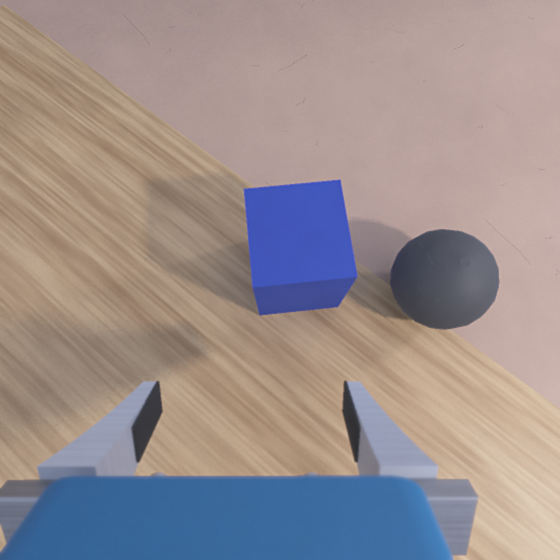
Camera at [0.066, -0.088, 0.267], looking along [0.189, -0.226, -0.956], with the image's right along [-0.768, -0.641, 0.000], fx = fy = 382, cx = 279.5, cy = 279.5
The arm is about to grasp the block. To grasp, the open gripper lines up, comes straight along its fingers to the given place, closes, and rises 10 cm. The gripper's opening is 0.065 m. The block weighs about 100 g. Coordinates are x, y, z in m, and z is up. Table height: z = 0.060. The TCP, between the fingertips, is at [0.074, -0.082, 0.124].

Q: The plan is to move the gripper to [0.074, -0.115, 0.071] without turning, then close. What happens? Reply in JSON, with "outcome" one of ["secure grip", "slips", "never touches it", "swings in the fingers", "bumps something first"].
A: {"outcome": "never touches it"}

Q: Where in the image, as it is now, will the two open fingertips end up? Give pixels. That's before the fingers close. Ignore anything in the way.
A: [238, 343] and [365, 342]
